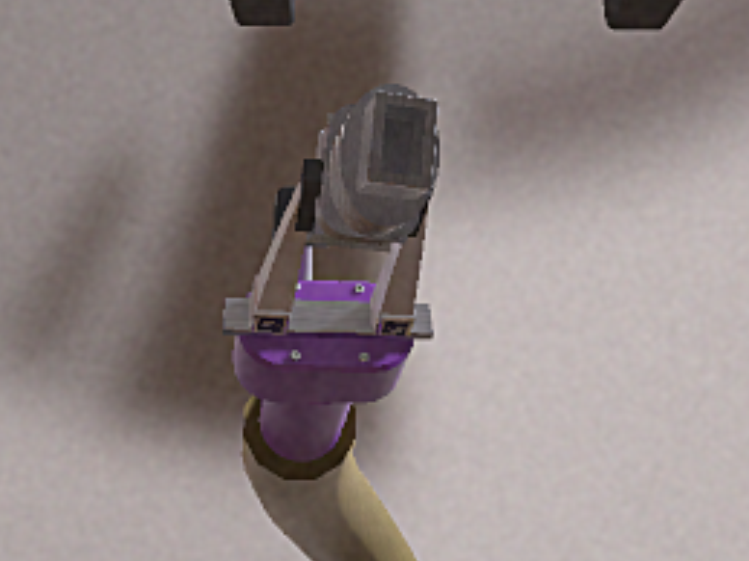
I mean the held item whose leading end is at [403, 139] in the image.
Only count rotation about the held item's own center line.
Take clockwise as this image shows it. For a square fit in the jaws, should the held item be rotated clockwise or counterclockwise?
Counterclockwise
